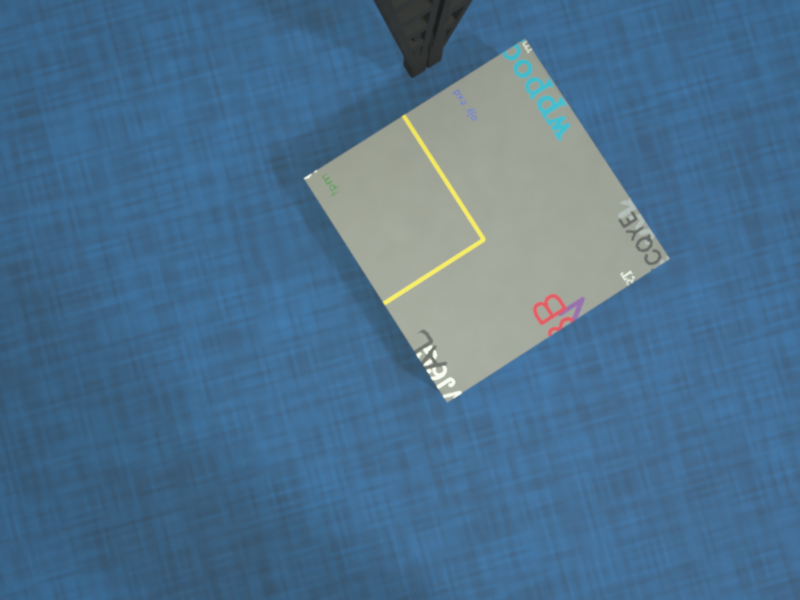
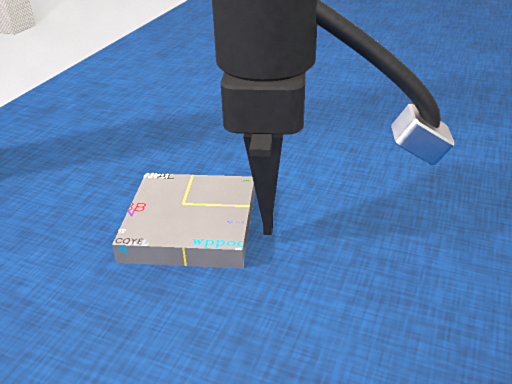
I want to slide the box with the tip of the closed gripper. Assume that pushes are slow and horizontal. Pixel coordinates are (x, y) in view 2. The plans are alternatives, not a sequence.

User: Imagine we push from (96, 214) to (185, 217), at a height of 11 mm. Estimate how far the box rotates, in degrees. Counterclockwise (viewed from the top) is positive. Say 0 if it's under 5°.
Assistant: 0

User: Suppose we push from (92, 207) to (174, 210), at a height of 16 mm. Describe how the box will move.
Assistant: It slides along with almost no turn.

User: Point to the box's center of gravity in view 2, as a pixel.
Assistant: (190, 216)

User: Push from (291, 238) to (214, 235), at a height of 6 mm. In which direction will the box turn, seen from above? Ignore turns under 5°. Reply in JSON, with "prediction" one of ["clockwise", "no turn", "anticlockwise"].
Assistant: {"prediction": "clockwise"}

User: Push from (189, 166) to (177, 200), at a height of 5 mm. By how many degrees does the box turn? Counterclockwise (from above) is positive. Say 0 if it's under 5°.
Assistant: 9

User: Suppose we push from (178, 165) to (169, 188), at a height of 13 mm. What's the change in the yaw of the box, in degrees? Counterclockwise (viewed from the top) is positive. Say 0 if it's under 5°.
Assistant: 8

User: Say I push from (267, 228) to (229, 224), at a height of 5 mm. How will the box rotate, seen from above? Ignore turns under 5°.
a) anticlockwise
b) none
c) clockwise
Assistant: b

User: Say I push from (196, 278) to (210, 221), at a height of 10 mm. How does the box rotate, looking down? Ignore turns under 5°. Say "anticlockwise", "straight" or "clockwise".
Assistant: anticlockwise

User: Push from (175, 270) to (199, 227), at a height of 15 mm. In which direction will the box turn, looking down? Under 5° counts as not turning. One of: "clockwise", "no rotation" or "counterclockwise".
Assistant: counterclockwise

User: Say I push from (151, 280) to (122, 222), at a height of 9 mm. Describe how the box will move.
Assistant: It slides, and turns clockwise by about 35° (seen from above).
